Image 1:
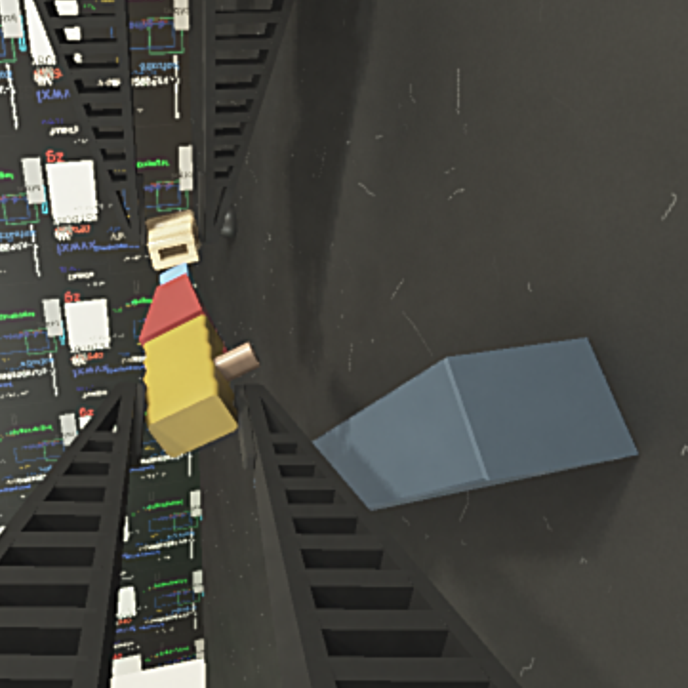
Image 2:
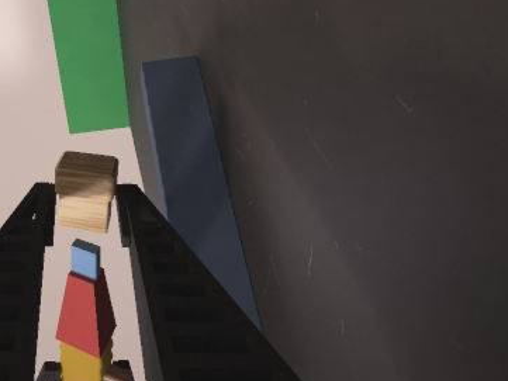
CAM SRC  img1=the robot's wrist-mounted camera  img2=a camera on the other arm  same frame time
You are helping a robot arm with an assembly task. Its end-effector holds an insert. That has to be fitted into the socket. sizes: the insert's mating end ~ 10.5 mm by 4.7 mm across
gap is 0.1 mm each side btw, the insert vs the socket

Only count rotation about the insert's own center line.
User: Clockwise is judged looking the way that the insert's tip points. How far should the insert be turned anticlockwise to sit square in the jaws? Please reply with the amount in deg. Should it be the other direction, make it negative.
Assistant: -30.0
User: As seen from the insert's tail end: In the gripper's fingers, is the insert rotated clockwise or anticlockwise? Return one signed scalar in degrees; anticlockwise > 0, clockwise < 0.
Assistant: +30.0
